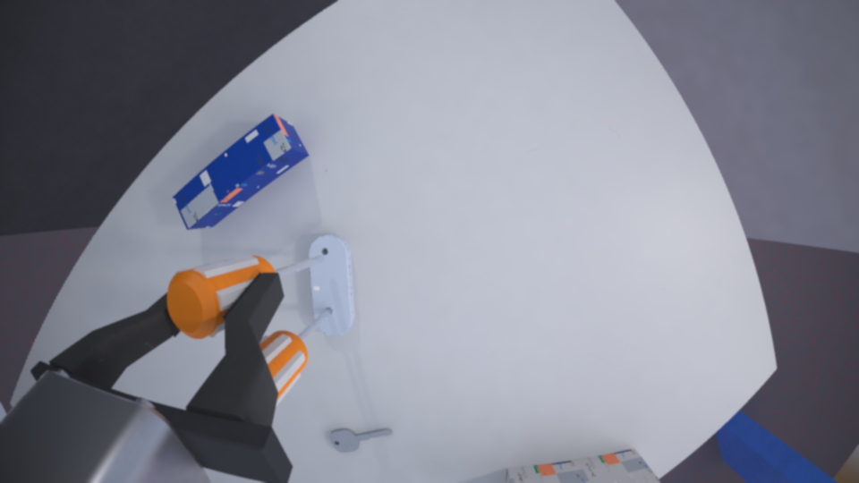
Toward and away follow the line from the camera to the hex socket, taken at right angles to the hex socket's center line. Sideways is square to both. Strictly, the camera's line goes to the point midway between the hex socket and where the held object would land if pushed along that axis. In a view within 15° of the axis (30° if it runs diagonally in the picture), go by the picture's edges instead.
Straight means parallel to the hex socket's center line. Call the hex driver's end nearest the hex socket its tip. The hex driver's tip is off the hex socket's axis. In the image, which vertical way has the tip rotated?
Down

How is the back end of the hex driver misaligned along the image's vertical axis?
Tilted up

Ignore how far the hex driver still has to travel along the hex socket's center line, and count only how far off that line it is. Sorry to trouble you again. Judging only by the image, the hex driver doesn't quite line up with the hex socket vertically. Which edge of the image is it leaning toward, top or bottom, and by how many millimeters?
Bottom, 3 mm

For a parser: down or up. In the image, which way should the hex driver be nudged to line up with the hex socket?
up

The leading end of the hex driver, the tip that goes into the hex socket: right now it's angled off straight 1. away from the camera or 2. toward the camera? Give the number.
2

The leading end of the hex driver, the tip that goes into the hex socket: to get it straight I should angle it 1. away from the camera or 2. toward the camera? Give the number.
1
